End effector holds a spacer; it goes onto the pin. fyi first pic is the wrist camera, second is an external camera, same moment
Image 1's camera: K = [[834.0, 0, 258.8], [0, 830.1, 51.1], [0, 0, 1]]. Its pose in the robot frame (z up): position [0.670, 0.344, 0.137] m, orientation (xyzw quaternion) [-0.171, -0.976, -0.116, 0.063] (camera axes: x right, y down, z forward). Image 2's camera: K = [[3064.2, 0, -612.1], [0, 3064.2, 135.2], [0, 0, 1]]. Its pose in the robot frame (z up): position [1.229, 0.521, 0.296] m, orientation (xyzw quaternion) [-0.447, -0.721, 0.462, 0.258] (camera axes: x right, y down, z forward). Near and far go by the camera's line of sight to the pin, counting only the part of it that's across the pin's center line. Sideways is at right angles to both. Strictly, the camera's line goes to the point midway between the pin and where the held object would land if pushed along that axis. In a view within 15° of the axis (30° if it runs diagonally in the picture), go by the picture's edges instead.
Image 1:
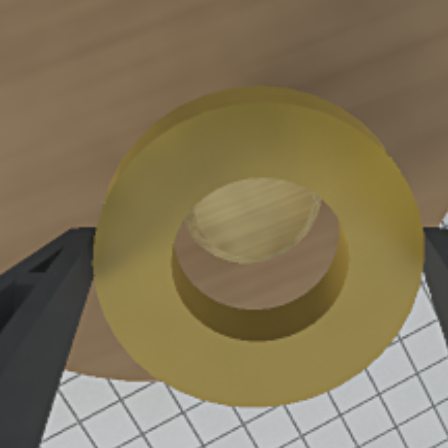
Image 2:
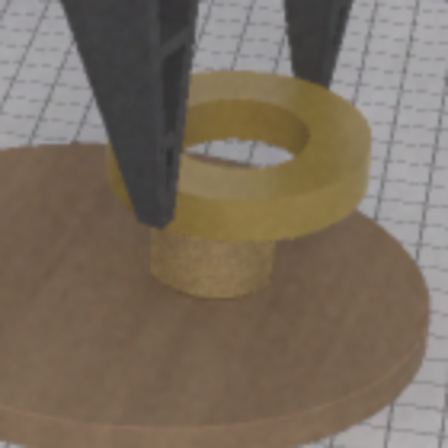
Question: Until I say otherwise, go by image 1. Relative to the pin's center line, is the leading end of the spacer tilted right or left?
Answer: right
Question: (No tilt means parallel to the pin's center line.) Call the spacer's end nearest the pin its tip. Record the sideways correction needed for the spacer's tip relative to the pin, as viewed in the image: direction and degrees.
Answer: Left, 5°
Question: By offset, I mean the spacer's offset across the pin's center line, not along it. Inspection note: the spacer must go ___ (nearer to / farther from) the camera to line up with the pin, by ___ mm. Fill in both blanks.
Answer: Nearer to, 4 mm
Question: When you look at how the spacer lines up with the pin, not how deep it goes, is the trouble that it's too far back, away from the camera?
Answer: Yes
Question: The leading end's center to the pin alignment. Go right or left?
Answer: right
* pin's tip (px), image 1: x=254, y=201
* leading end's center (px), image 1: x=256, y=234
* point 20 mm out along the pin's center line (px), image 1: x=275, y=254
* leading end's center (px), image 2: x=237, y=174
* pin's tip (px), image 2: x=217, y=184
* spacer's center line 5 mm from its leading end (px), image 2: x=237, y=153
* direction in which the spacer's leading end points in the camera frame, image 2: [0.11, 0.86, 0.50]
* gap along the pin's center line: 4 mm
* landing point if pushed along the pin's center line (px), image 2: x=235, y=191
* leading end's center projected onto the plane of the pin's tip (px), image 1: x=253, y=225
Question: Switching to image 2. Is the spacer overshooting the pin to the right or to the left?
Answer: right
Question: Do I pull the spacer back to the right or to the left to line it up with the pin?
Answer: left
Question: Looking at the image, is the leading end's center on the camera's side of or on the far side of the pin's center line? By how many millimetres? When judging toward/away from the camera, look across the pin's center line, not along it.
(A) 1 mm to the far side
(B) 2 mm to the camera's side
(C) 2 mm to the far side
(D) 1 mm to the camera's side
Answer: B
